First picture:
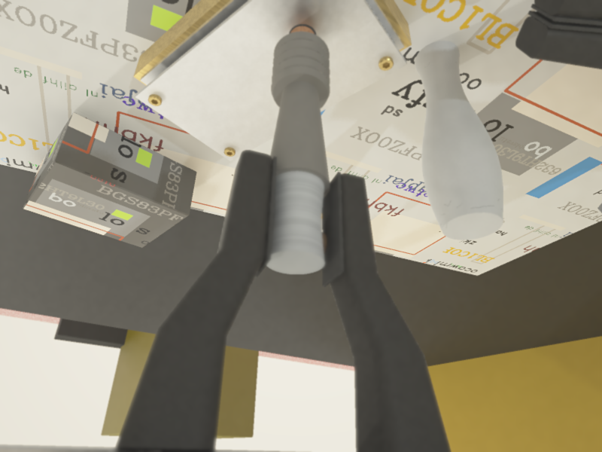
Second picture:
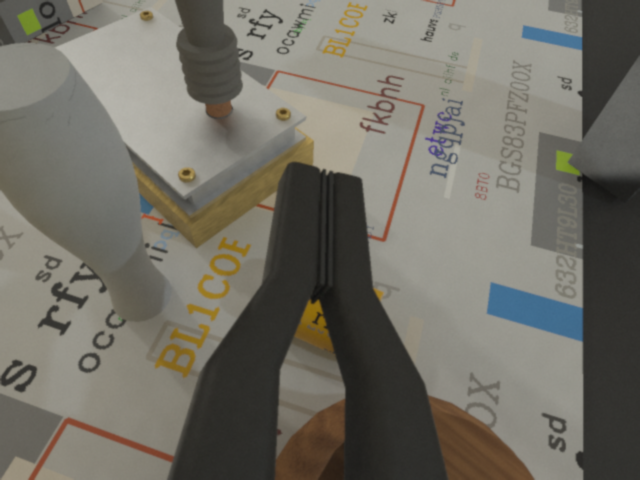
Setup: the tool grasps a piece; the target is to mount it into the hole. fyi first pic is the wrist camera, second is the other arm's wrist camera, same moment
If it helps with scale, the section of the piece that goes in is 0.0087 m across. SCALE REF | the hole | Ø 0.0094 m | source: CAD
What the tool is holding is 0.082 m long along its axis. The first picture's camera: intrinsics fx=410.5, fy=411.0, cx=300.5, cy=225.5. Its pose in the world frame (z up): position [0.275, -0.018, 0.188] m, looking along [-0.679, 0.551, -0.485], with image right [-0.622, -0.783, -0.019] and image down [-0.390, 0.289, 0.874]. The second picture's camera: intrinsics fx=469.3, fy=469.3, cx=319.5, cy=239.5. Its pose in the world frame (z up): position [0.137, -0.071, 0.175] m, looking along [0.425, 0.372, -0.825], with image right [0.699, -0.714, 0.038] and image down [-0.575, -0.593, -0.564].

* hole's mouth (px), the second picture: (219, 109)
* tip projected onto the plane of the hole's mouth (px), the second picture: (219, 109)
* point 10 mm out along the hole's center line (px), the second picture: (215, 85)
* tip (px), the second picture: (219, 109)
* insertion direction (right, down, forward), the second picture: [-0.04, 0.56, 0.83]
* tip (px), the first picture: (302, 37)
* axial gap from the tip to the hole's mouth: 0 mm
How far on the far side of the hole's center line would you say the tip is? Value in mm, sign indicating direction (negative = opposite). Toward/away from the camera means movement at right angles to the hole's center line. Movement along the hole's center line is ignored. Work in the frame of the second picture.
0
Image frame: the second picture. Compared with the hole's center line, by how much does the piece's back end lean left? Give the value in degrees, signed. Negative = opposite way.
0
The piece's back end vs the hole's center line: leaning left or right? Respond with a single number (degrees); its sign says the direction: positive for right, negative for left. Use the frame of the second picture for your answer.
0
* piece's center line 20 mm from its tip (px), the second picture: (209, 56)
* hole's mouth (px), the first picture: (302, 36)
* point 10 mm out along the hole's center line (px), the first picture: (302, 57)
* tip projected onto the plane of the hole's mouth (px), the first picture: (302, 36)
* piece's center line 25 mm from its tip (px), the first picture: (300, 91)
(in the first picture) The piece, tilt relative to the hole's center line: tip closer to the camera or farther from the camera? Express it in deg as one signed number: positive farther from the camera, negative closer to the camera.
0
